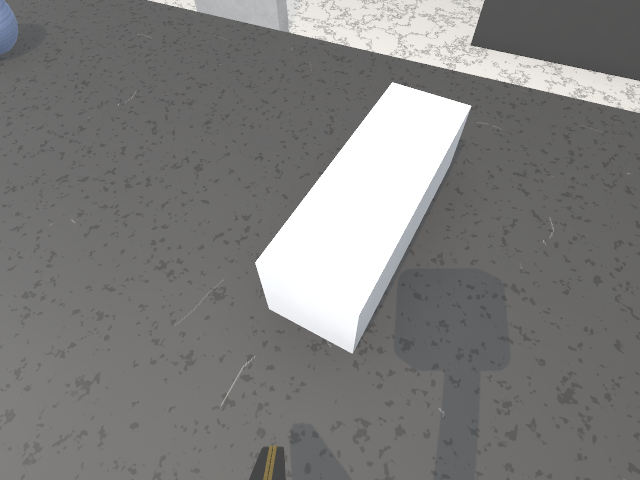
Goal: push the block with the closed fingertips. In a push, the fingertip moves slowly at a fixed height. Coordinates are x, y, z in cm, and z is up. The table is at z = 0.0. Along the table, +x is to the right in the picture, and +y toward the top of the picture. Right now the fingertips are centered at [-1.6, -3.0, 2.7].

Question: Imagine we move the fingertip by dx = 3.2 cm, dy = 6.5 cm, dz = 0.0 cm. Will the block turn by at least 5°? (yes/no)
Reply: no
